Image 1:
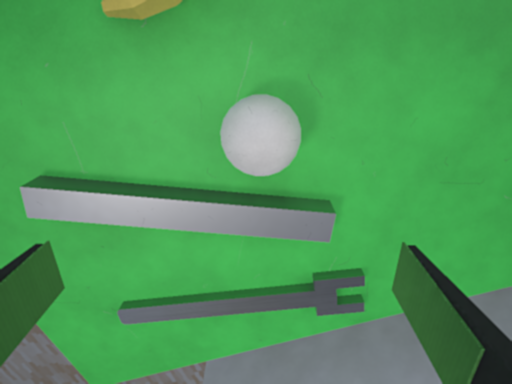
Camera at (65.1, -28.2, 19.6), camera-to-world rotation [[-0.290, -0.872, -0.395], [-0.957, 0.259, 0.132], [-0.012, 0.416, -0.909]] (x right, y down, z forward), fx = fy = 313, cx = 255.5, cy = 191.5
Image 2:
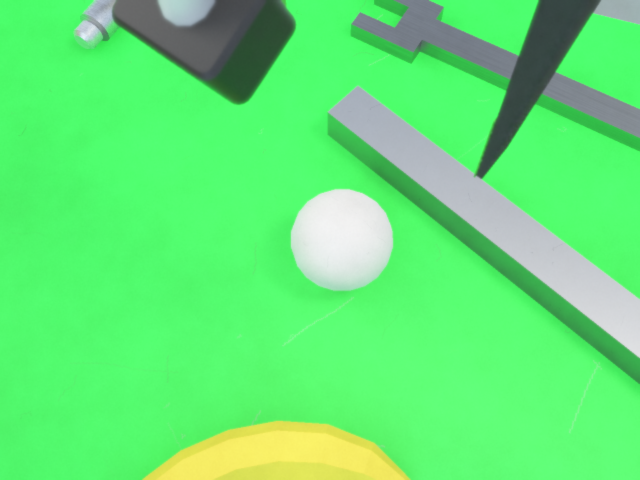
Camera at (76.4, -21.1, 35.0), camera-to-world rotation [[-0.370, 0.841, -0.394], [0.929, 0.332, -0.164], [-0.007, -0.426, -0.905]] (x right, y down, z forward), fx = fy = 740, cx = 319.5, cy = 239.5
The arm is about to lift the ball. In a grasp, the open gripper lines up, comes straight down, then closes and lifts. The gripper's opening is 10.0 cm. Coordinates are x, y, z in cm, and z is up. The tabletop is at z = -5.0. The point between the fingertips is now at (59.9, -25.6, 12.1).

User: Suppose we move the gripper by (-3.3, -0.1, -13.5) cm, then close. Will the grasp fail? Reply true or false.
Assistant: true

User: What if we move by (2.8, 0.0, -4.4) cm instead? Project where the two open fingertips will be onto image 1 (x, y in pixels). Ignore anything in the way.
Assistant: (85, 139) and (343, 139)

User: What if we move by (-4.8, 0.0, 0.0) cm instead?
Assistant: (130, 369) and (411, 372)
